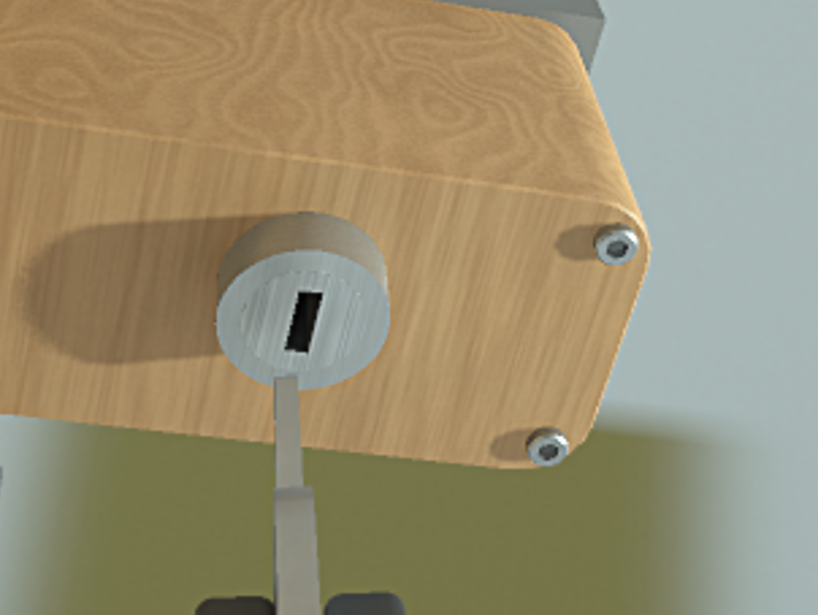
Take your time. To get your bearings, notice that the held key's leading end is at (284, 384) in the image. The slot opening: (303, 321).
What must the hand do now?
Swing the held key's tail end 4 deg toward the viewer, pivoting on its tip. Twist it 11 deg clockwise, as seen from its tail end. Shift the held key 2.2 mm to the right and 3.0 mm toward the viewer. Then guide it straight in.
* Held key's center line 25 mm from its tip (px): (293, 595)
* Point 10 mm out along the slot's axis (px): (305, 387)
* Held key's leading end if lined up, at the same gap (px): (304, 362)
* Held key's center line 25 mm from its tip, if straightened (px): (285, 584)
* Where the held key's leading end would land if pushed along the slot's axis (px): (284, 343)
